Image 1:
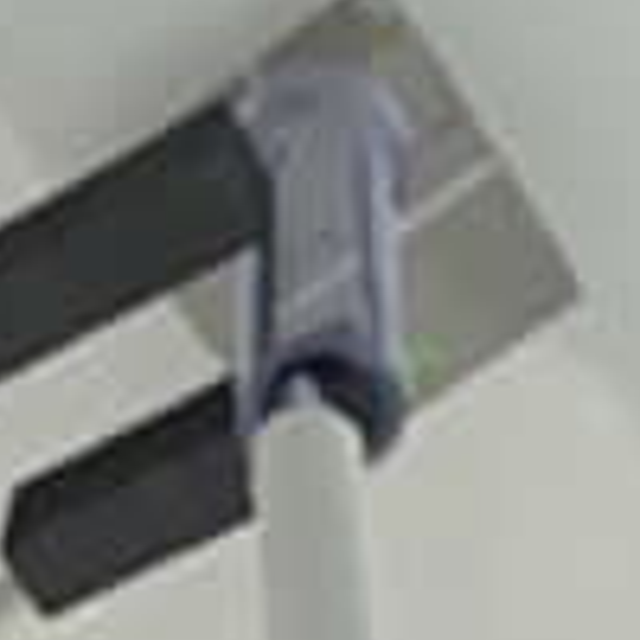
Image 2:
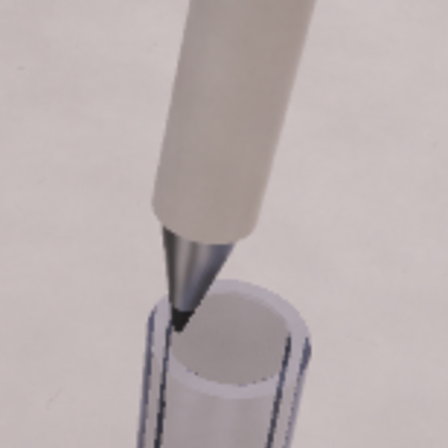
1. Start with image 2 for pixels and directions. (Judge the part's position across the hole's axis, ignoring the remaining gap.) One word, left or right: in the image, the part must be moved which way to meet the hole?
right

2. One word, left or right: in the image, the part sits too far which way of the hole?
left

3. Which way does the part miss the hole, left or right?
left

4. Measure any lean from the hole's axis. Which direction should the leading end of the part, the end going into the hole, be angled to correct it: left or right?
right

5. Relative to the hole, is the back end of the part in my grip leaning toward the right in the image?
Yes
